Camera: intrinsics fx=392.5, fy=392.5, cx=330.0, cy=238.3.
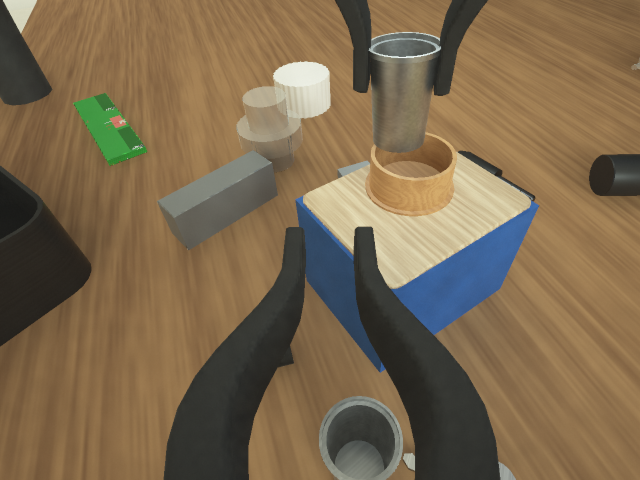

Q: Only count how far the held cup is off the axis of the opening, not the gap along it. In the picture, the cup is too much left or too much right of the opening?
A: Too much left
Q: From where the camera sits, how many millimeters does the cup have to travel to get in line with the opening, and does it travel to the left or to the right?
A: 7.2 mm, to the right
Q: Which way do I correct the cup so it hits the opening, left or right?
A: right
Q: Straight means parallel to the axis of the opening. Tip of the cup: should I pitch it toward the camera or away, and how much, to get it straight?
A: Away, 3°
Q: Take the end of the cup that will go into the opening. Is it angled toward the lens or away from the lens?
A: Toward the lens
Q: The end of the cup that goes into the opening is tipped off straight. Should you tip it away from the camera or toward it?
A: away
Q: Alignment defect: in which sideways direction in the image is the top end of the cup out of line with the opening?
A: Left
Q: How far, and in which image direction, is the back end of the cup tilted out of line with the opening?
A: 2° to the left
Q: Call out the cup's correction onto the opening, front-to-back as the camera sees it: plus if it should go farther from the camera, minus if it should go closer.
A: -7.0 mm
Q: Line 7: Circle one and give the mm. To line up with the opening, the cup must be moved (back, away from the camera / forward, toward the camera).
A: Forward, toward the camera, 7.0 mm
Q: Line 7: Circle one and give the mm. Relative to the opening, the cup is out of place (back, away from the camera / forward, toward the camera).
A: Back, away from the camera, 7.0 mm
